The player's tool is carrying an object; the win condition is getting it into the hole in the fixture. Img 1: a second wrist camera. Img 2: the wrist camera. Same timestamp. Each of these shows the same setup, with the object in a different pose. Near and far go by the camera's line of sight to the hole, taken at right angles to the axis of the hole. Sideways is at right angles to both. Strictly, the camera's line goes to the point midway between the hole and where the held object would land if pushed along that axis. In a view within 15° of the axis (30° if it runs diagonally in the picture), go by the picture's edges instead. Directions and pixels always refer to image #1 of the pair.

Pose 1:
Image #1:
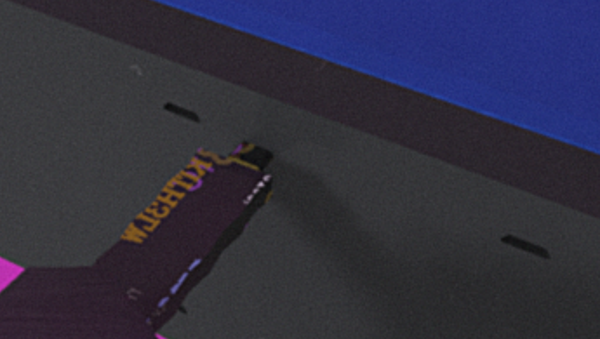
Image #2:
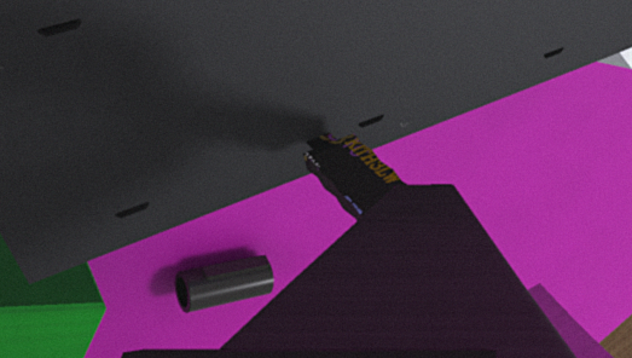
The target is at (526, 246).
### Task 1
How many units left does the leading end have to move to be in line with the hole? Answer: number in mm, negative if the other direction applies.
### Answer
-29.2
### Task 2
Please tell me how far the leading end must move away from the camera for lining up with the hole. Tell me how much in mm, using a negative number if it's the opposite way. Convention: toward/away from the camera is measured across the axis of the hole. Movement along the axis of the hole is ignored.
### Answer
-11.8
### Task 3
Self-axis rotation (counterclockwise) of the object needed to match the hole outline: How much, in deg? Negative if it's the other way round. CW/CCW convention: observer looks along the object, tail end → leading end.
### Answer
-1
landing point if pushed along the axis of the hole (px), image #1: (258, 147)

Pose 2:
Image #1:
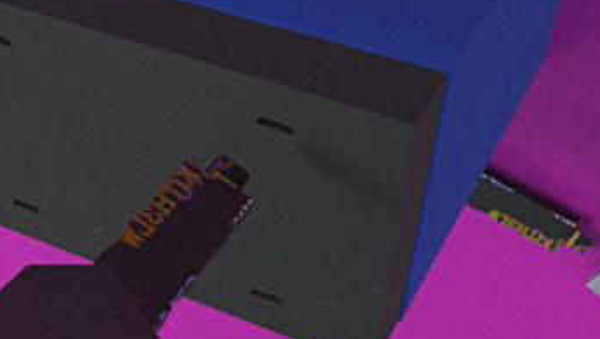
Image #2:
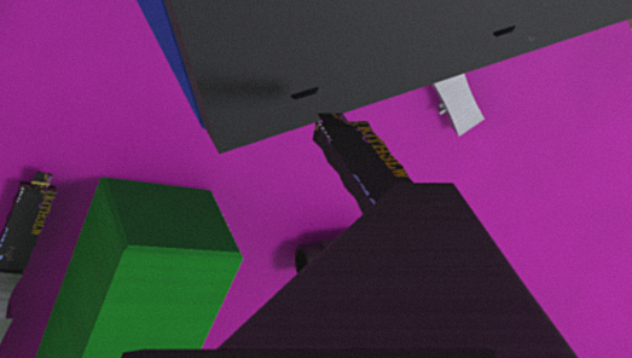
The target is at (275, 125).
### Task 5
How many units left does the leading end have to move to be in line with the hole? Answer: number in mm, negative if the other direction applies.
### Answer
-1.1
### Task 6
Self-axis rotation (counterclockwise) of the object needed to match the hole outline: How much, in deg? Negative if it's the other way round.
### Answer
20
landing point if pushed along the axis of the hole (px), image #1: (267, 121)

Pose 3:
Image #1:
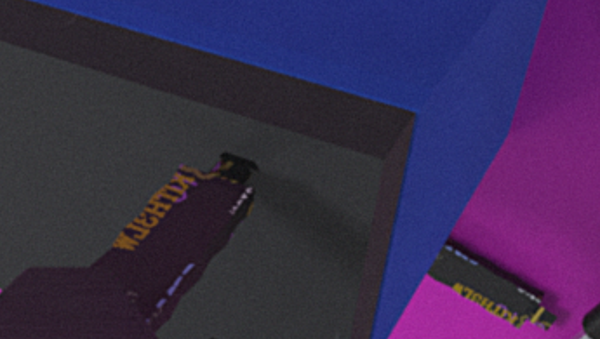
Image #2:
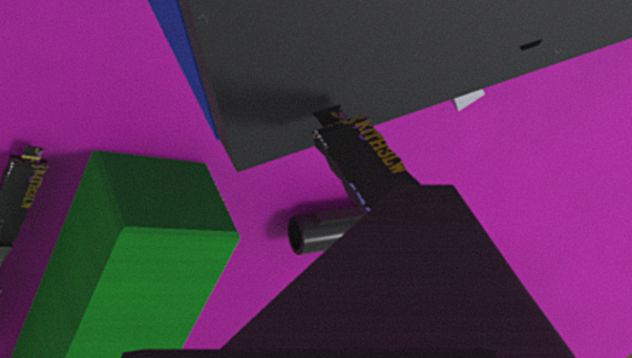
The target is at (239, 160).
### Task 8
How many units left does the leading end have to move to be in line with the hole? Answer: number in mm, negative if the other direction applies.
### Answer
0.0
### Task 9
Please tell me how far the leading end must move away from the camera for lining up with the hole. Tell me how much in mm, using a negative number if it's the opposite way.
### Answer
0.0
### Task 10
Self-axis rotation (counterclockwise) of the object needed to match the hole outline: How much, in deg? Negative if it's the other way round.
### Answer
0
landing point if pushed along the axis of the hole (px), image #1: (239, 160)
